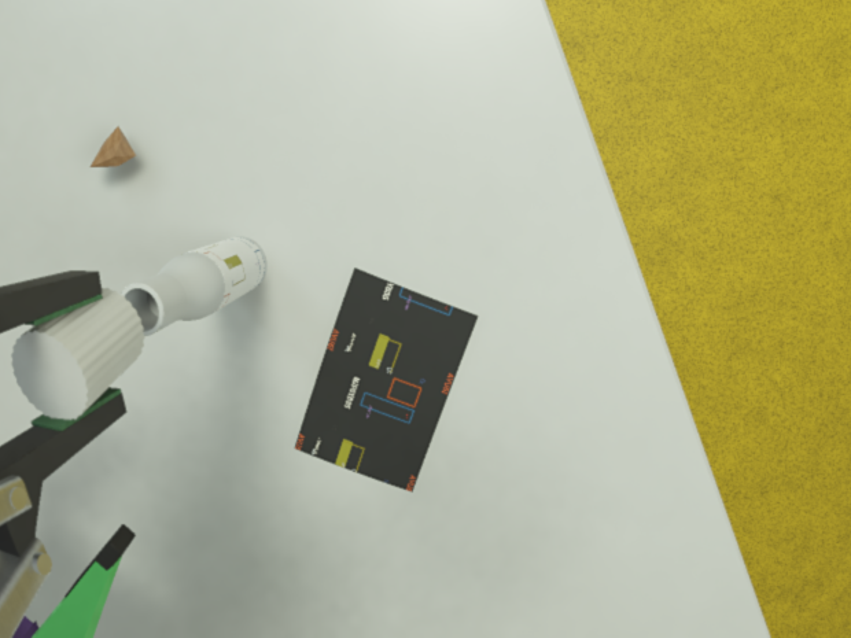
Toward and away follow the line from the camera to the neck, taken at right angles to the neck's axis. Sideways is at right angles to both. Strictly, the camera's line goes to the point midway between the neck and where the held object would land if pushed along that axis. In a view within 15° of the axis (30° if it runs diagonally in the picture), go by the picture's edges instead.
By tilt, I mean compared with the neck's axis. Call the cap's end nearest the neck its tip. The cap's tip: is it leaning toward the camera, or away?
toward

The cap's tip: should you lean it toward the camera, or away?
away

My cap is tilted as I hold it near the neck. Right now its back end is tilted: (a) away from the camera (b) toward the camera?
a

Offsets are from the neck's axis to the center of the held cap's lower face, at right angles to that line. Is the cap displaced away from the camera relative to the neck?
No

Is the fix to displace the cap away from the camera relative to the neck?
Yes

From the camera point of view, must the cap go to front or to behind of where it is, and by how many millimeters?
To behind, 2 mm

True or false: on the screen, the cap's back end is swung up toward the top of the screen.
False

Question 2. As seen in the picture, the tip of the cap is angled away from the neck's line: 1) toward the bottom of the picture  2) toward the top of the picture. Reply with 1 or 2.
2
